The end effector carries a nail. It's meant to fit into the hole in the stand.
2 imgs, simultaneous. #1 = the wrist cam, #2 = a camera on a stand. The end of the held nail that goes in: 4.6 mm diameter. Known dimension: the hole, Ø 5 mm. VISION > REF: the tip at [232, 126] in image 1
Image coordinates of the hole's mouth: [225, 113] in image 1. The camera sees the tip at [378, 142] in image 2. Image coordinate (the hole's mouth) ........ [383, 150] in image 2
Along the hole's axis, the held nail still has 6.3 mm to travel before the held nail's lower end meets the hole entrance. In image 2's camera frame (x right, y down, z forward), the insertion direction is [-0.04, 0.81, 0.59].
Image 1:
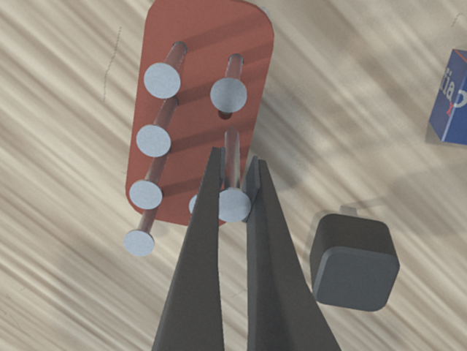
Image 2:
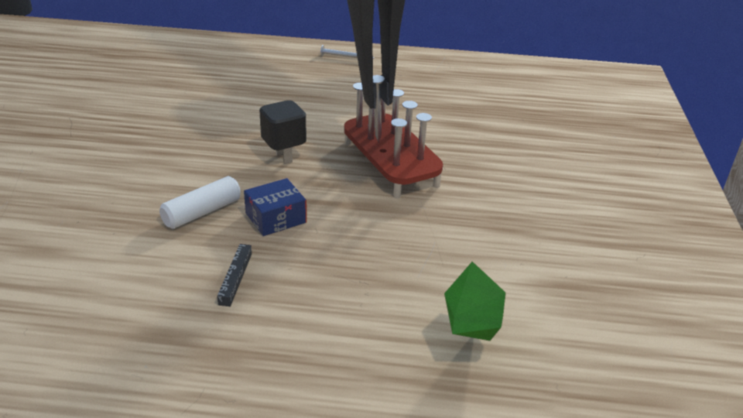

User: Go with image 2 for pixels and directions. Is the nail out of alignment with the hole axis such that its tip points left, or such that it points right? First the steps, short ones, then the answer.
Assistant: Tip at [378, 142]
30 mm back along its center line: [377, 104]
If it were straight, that would be at [380, 103]
The difference has a component of 3.1 px left
At about 1.51 px/mm, that's 3.1 / 1.51 = 2.1 mm
Its rear end leans asin(2.1 / 30) = 4° that way, so its tip points right
Answer: Right

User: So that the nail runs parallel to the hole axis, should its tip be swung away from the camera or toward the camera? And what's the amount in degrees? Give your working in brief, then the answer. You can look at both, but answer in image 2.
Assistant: If it were straight, the nail would be seen about 59° from end-on
It's seen about 58° from end-on
Its rear end leans 59 - 58 = 1° toward the camera, so its tip points away from the camera
Answer: 1 degree toward

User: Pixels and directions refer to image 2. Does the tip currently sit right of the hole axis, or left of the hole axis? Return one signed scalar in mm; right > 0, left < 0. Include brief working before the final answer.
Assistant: Tip at [378, 142], hole at [383, 150]
Gap along the axis ≈ 6.3 mm
Pushed straight in, it lands at [378, 150]
Its miss has a component of 5.0 px left
Scale that way ≈ 1.45 px/mm
Offset = 5.0 / 1.45 = 3.4 mm
Answer: -3.4

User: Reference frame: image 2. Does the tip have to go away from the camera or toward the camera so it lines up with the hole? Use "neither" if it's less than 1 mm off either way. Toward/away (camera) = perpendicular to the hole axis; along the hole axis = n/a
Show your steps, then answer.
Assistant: Image 2: tip at [378, 142], hole at [383, 150]
Image 1: tip at [232, 126], hole at [225, 113]
Let g be the gap along the axis, d the offset away from image 2's camera, and s the offset to the right in image 2
s ≈ -3.5 mm
In image 2 it looks 5.2 mm out along the axis: 0.85 g + 0.52 d = 5.2
In image 1 it looks 3.7 mm out along the axis: 0.39 g + 0.81 d - 0.45 s = 3.7
Solving: g = 6.4 mm, d = -0.5 mm
Answer: neither
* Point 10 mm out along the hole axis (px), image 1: [222, 124]
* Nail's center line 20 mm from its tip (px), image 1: [232, 154]
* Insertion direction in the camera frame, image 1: [0.07, -0.48, 0.88]
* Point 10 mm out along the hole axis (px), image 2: [383, 138]
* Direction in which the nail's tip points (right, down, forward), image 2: [0.03, 0.80, 0.61]
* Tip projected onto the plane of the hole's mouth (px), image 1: [233, 118]

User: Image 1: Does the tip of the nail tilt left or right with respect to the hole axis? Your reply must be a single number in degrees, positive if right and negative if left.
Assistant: -4

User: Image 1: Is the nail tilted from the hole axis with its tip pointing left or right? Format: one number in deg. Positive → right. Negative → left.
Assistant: -4
